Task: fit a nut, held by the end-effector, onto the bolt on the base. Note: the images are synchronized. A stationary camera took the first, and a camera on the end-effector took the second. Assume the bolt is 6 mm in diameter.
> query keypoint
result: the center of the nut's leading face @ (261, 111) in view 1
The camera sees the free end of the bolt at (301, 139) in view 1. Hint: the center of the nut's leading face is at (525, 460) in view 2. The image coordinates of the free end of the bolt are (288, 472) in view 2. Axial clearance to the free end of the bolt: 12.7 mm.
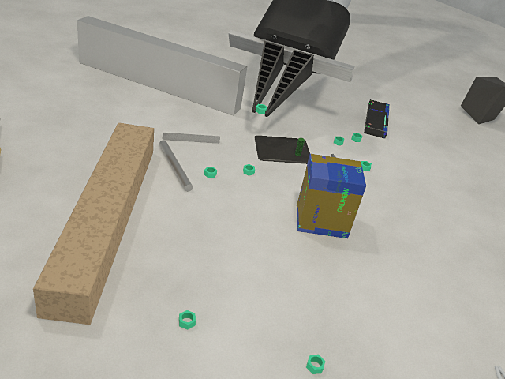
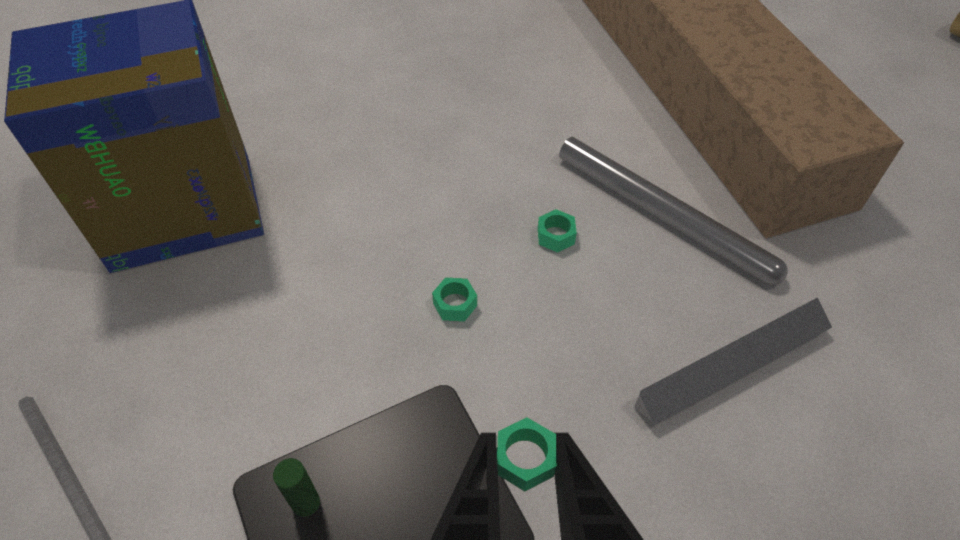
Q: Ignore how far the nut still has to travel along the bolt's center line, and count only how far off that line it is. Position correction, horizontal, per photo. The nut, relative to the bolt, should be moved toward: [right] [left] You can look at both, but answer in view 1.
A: Right
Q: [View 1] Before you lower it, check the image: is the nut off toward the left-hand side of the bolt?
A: Yes
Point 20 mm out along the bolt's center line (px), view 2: (262, 427)
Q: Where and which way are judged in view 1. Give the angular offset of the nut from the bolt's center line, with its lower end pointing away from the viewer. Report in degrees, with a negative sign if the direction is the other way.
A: 0
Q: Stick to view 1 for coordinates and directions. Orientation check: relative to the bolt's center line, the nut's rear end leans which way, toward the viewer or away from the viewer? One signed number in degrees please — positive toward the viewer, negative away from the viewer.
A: 0
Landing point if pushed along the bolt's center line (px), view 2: (521, 486)
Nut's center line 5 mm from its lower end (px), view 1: (262, 106)
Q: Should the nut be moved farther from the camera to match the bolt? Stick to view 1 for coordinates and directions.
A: No
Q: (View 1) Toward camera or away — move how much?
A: 12.6 mm toward the camera.
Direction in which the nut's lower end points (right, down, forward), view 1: [-0.15, 0.80, 0.58]
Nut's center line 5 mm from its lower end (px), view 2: (526, 448)
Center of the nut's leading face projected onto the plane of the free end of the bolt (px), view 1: (259, 123)
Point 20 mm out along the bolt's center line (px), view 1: (306, 120)
